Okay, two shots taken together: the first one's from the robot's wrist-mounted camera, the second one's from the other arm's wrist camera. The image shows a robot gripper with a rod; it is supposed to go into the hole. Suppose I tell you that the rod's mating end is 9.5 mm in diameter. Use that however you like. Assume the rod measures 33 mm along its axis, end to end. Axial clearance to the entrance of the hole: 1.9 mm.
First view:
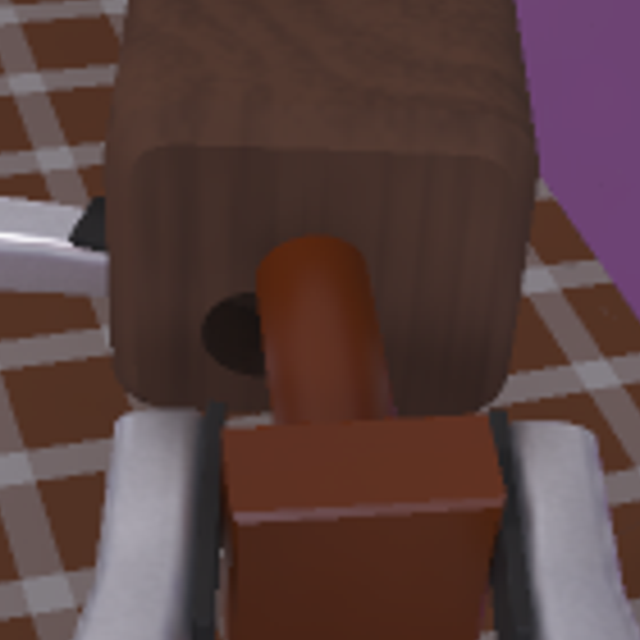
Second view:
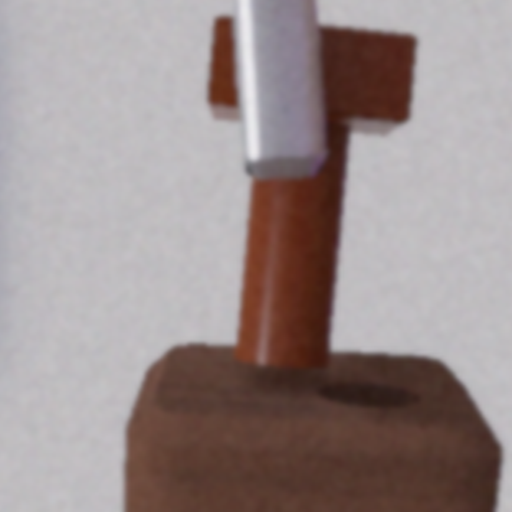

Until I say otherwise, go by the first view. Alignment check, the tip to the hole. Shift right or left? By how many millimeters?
left, 4 mm
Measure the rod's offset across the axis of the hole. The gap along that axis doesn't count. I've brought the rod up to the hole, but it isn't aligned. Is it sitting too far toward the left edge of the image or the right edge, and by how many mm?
The right edge, 4 mm
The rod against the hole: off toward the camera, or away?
toward the camera
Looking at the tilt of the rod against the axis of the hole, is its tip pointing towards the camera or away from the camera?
towards
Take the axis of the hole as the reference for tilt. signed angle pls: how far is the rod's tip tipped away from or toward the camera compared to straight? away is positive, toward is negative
-2°
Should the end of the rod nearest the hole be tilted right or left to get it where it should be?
right
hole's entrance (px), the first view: [259, 334]
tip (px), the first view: [311, 277]
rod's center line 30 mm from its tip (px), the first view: [357, 564]
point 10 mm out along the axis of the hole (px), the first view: [256, 417]
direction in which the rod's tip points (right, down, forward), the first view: [-0.11, -0.69, 0.72]
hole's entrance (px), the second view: [368, 395]
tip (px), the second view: [281, 361]
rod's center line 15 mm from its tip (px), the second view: [295, 212]
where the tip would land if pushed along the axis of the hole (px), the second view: [280, 380]
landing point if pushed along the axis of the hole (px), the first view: [311, 262]
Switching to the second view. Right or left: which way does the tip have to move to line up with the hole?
right
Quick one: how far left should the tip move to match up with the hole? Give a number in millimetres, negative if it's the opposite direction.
-9
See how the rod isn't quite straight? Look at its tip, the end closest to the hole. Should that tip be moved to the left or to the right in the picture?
Right
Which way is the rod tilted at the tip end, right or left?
Left
